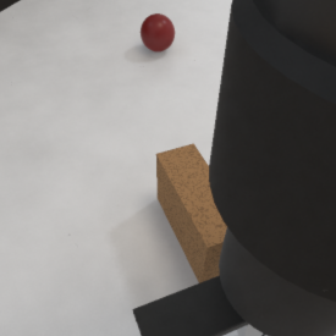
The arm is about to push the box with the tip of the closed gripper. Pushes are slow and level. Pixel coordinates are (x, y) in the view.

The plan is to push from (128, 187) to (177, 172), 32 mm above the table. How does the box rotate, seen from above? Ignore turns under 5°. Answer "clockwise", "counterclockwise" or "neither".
clockwise
